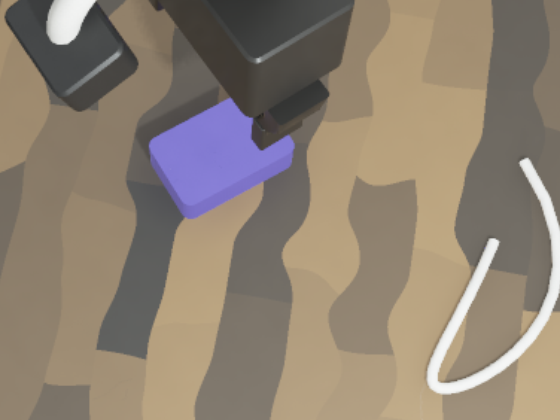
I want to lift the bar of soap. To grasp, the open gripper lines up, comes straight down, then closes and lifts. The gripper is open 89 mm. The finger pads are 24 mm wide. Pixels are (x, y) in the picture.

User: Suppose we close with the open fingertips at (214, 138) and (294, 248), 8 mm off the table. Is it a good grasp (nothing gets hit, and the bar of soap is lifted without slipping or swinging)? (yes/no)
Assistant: no
